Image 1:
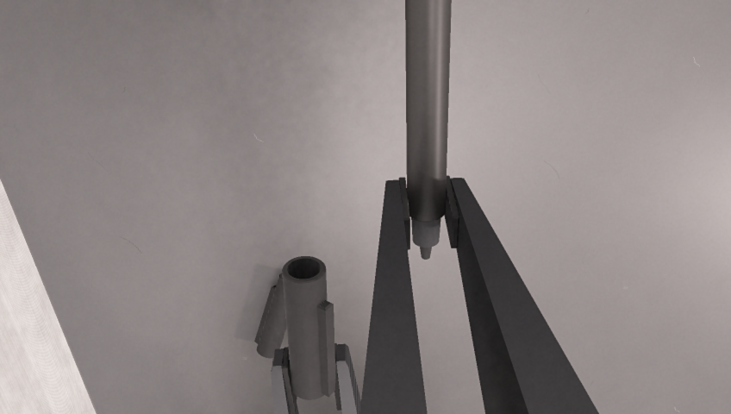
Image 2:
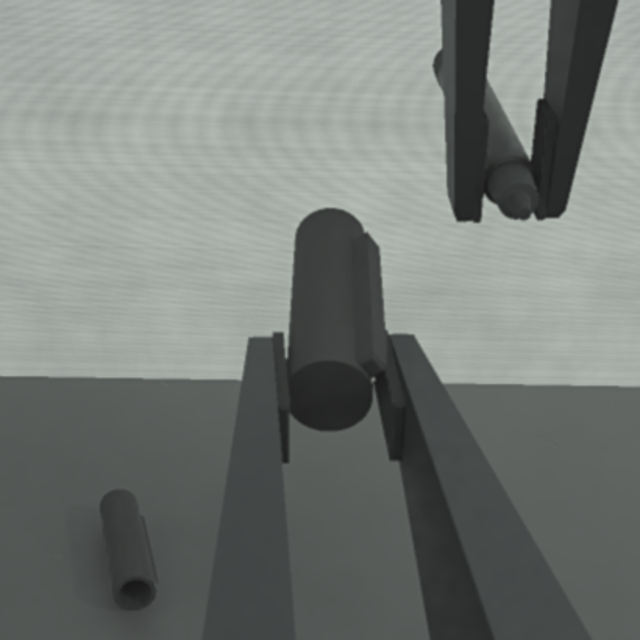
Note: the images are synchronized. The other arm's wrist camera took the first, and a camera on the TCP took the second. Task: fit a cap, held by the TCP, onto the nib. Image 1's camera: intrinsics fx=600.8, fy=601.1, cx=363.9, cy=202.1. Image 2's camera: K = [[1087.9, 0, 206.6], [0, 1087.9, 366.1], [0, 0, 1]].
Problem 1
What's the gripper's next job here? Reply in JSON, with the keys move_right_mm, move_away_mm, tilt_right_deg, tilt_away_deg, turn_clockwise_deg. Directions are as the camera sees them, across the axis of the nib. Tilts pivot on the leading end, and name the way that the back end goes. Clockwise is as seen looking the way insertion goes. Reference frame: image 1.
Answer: {"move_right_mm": 29.7, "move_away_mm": -2.3, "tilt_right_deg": 3, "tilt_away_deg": -2, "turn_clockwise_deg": 0}
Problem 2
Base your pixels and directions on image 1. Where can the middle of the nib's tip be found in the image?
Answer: (425, 257)
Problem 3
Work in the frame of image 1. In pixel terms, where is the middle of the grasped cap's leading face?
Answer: (304, 268)
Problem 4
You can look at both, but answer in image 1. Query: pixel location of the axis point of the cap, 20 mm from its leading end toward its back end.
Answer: (307, 328)
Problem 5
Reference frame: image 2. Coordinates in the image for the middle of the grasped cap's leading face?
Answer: (330, 238)
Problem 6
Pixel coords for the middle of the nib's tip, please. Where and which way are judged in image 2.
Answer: (524, 214)
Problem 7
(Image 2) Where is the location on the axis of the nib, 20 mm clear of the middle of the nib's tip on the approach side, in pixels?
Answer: (552, 275)
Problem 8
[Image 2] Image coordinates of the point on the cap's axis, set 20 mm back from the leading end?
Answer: (329, 306)
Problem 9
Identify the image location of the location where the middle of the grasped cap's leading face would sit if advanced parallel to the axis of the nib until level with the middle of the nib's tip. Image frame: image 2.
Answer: (329, 229)
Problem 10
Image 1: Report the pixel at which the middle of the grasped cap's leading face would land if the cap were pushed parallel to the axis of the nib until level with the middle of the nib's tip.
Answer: (302, 258)
